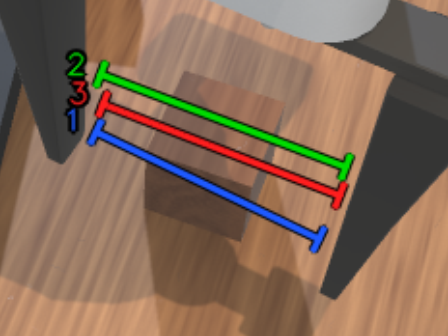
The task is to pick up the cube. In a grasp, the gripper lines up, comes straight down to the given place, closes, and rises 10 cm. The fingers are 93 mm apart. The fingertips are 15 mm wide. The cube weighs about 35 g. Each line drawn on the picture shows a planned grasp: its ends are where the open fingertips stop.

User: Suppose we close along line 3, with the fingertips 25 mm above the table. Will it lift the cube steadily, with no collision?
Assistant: Yes.
